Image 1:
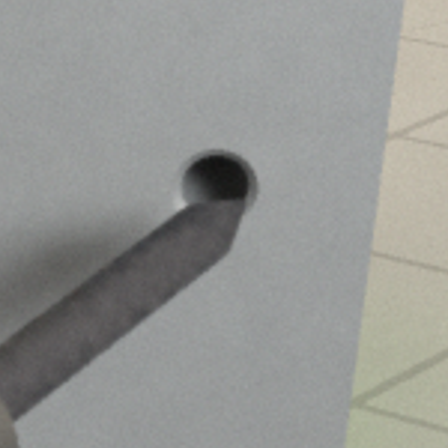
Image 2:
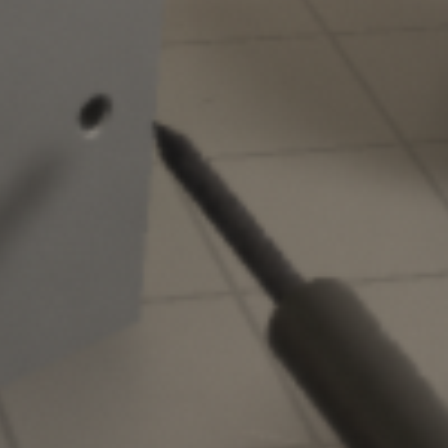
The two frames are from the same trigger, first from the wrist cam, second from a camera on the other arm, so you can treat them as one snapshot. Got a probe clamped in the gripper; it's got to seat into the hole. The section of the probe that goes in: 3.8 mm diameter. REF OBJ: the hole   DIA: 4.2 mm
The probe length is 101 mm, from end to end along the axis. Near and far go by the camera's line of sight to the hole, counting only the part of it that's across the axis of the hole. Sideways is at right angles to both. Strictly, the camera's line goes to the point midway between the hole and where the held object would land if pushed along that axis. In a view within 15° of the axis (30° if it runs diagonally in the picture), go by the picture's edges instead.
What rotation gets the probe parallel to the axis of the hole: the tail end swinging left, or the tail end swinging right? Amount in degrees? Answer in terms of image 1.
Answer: 21 deg right
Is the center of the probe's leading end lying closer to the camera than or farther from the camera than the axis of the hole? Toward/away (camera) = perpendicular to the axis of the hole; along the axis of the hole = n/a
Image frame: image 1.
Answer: Closer
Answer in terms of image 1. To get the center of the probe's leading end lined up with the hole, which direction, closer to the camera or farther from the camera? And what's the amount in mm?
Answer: 1.7 mm farther
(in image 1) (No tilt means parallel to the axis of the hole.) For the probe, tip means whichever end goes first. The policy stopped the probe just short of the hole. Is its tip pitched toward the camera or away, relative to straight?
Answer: Its tip is pitched toward the camera.
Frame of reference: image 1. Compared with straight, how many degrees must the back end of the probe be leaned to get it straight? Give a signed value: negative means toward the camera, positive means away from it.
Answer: -3°
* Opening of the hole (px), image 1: (214, 189)
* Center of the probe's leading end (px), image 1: (241, 203)
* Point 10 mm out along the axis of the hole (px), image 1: (209, 239)
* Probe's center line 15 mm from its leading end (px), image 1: (136, 284)
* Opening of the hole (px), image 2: (94, 116)
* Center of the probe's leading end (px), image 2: (154, 123)
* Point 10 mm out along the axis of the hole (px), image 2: (158, 149)
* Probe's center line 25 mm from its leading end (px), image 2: (250, 242)
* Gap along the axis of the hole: 7.7 mm
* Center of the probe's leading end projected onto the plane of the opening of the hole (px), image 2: (106, 98)
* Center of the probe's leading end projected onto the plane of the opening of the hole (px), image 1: (244, 165)
